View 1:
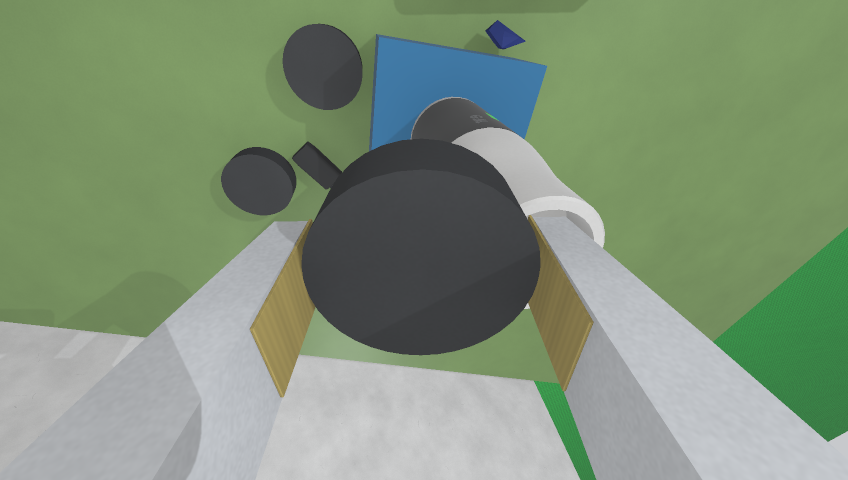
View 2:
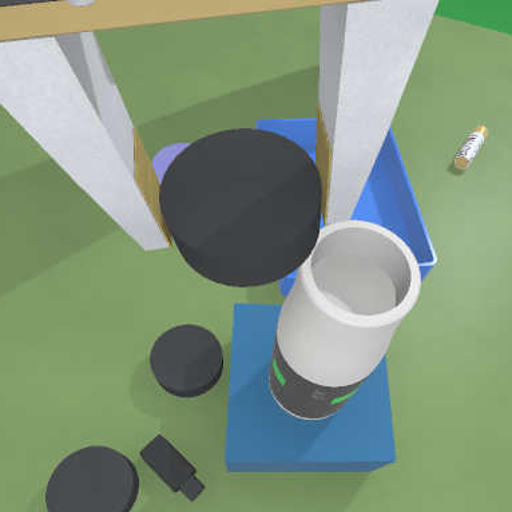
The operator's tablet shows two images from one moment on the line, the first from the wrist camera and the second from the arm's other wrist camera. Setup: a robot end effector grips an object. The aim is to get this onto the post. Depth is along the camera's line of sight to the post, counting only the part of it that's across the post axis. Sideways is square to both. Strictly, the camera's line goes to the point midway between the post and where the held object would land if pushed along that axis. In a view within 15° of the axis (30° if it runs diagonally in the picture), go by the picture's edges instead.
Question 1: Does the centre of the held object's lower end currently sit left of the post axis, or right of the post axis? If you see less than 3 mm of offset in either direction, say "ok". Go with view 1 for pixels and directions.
left
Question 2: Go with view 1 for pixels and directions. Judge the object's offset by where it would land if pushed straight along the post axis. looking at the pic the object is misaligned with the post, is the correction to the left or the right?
to the right
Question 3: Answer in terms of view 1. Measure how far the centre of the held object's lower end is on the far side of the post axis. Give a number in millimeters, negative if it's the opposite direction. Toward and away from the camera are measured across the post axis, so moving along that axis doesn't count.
-31.2
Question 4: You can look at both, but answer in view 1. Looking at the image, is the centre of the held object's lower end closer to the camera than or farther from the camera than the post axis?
closer
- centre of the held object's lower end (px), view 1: [420, 235]
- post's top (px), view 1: [538, 260]
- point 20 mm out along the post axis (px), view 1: [574, 309]
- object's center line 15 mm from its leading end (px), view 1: [421, 276]
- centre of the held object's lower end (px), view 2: [247, 223]
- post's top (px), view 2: [361, 269]
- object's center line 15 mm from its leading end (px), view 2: [241, 191]
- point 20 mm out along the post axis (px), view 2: [378, 233]
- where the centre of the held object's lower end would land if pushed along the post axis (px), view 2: [247, 235]
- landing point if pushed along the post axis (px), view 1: [417, 222]
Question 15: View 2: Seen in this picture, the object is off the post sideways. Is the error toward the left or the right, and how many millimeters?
Toward the left, 39.1 mm
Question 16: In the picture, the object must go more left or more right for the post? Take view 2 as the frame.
More right
